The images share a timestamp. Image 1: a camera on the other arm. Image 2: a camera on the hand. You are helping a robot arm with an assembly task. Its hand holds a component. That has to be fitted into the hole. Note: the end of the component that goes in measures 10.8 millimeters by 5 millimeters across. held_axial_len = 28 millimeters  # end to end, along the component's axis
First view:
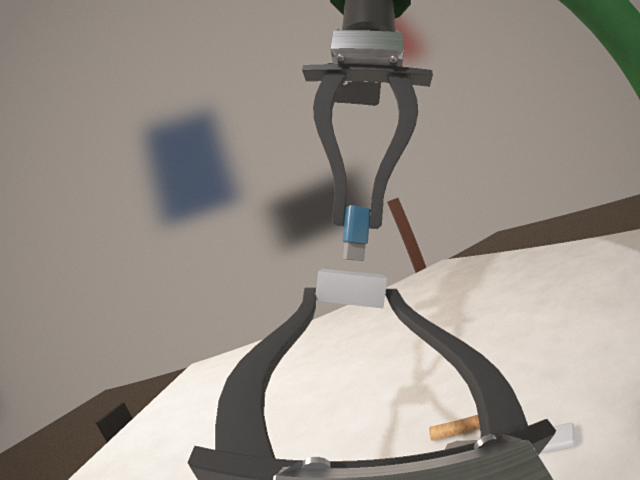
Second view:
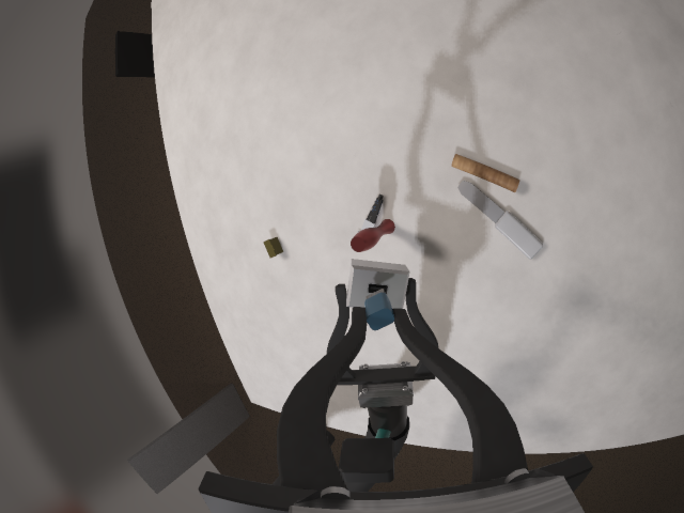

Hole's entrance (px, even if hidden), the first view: x=354, y=272
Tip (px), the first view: x=353, y=260
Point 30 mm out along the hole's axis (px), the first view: x=360, y=218
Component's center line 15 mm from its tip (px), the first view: x=356, y=232
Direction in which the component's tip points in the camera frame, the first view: [-0.10, 0.99, -0.08]
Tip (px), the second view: x=376, y=295
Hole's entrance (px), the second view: x=377, y=289
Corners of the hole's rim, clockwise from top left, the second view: x=369, y=283, x=388, y=285, x=386, y=294, x=367, y=292
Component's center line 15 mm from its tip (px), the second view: x=378, y=307
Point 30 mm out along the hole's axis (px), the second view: x=383, y=310
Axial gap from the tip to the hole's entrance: 6.3 mm
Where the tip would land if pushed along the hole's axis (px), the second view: x=375, y=291
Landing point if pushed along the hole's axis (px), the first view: x=352, y=272

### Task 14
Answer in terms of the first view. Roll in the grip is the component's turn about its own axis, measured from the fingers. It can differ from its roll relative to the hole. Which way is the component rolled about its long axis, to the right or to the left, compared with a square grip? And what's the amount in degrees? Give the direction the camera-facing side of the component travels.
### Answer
Right, 30.9°

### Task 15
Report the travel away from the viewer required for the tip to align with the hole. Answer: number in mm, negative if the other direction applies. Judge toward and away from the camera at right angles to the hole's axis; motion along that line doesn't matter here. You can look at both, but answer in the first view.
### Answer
1.7

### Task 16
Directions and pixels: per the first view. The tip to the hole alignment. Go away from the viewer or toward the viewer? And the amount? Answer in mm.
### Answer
Away, 1.7 mm

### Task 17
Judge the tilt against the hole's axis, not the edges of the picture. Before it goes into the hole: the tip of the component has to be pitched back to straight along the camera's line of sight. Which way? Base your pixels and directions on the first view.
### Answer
Toward the lens

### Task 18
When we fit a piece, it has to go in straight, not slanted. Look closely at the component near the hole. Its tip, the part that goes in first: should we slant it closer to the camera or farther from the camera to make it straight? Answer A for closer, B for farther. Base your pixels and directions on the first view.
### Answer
A

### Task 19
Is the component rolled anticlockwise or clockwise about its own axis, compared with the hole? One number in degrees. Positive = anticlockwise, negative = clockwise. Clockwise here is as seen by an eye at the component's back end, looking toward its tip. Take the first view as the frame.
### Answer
34.7

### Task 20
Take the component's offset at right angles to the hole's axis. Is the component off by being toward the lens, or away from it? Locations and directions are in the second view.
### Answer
Away from the lens, 1.3 mm.
